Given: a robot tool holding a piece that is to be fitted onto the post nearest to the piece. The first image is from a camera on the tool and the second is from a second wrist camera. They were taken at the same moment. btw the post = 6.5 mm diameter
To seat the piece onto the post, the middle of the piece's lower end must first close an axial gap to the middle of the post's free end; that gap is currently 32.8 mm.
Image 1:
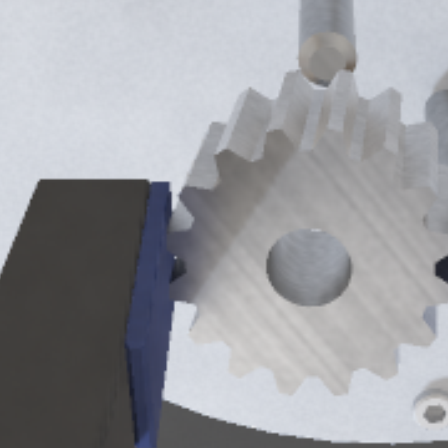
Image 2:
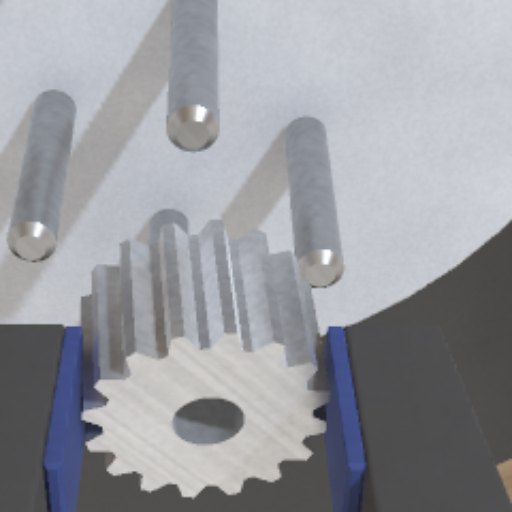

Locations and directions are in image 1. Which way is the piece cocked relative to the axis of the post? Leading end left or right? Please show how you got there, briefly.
Leading end at (323, 196)
10 mm back along its center line: (314, 241)
If it were straight, that would be at (323, 251)
The difference has a component of 9.2 px left
At about 11.95 px/mm, that's 9.2 / 11.95 = 0.8 mm
Its tail end leans asin(0.8 / 10) = 5° that way, so its leading end points right
Answer: Right
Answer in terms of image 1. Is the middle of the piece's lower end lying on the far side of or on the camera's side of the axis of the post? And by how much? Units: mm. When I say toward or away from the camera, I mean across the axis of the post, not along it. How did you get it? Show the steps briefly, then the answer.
Image 1: leading end at (323, 196), post at (327, 63)
Image 2: leading end at (196, 308), post at (192, 134)
Let g be the gap along the axis, d the offset away from image 1's camera, and s the offset to the right in image 1
s ≈ -0.6 mm
In image 1 it looks 11.8 mm out along the axis: 0.38 g + 0.93 d = 11.8
In image 2 it looks 17.5 mm out along the axis: 0.52 g - 0.86 d + 0.03 s = 17.5
Solving: g = 32.6 mm, d = -0.6 mm
Answer: 0.6 mm to the camera's side
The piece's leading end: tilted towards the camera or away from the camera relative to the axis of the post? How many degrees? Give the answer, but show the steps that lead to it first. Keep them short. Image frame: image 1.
Leading end at (323, 196)
10 mm back along its center line: (314, 241)
If it were straight, that would be at (323, 251)
The difference has a component of 9.7 px towards the camera
At about 10.41 px/mm, that's 9.7 / 10.41 = 0.9 mm
Its tail end leans asin(0.9 / 10) = 5° that way, so its leading end points away from the camera
Answer: 5° away
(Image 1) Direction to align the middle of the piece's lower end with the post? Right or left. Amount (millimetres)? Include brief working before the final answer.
Leading end at (323, 196), post at (327, 63)
Gap along the axis ≈ 32.8 mm
Pushed straight on, it lands at (321, 58)
Its miss has a component of 5.8 px left
Scale that way ≈ 9.1 px/mm
Offset = 5.8 / 9.1 = 0.6 mm
Answer: 0.6 mm right
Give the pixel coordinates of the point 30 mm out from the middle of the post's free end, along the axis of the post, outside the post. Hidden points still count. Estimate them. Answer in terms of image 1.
(329, 188)
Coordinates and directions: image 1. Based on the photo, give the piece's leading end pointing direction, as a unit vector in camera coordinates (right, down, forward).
[0.07, -0.43, 0.90]
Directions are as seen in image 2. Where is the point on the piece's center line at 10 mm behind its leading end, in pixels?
(203, 380)
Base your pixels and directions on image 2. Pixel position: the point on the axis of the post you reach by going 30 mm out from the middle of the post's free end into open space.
(190, 286)
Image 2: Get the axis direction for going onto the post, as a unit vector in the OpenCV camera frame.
[0.00, -0.69, 0.72]
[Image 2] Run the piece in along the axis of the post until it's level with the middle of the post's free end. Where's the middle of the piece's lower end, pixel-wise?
(198, 139)
